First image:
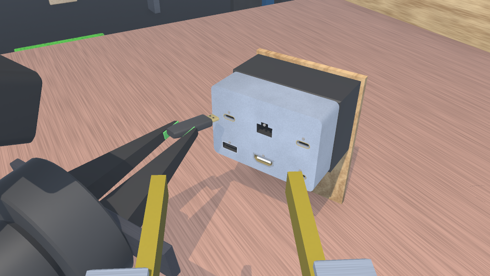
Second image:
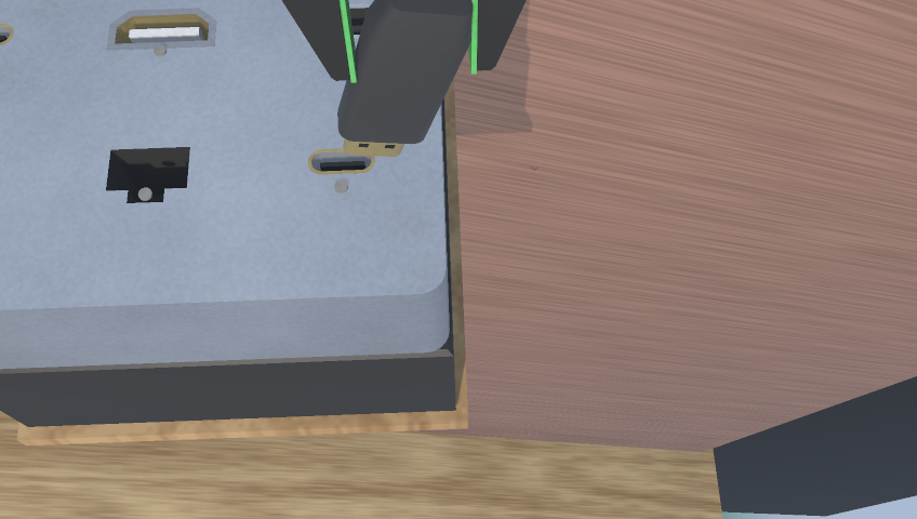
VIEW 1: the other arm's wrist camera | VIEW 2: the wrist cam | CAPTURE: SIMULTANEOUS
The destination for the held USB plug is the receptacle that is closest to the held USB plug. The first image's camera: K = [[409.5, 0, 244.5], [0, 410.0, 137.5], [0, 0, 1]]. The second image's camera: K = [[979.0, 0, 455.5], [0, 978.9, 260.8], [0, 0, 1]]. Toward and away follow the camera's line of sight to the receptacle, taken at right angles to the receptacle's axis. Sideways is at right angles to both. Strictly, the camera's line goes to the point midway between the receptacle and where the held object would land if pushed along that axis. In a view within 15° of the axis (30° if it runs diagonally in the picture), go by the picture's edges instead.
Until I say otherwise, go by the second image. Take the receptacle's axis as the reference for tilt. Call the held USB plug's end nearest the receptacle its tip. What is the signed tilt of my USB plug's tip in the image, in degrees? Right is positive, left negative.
-14°
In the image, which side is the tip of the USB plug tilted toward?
Left
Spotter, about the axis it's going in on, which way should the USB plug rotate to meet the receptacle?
Clockwise
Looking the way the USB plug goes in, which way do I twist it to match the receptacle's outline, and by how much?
Clockwise, 3°
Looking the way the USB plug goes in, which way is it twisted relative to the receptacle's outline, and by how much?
Counterclockwise, 3°
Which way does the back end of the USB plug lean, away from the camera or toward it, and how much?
Toward the camera, 6 degrees.
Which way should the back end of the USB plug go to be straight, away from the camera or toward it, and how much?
Away from the camera, 6 degrees.
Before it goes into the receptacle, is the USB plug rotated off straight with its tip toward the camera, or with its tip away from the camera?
It's rotated with its tip away from the camera.
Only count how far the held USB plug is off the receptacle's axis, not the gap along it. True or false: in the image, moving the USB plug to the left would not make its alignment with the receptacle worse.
True
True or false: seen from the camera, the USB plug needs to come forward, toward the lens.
False
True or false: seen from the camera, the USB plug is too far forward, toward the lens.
True
